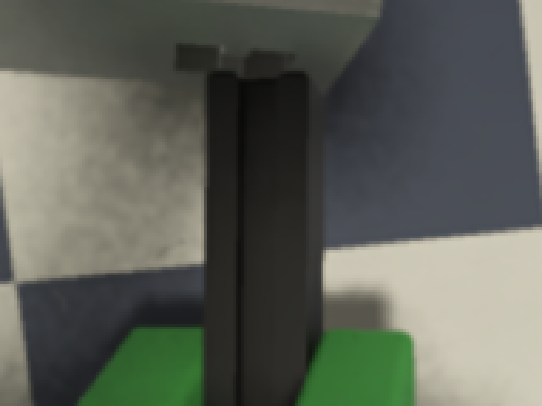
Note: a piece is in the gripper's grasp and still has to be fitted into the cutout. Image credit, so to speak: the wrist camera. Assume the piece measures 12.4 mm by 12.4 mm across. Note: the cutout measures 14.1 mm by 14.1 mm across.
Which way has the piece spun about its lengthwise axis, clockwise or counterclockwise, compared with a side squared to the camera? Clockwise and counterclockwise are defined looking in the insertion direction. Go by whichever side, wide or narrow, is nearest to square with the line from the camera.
Counterclockwise

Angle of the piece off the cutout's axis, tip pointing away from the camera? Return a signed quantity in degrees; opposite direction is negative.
0

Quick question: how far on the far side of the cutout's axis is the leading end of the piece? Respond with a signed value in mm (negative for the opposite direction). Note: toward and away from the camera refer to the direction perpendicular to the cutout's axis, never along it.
-1.6

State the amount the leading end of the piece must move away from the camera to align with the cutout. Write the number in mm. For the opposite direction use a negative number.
+1.6

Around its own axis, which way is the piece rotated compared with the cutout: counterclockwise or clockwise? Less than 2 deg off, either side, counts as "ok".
Counterclockwise
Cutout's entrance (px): (233,62)
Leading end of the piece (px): (268,81)
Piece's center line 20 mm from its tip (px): (267,240)
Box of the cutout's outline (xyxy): [174, 44, 296, 78]
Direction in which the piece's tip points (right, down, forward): [0.01, -1.00, 0.00]
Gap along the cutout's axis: 2.5 mm
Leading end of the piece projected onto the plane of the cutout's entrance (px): (269,61)
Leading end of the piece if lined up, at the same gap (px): (233,82)
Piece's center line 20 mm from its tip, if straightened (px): (267,240)
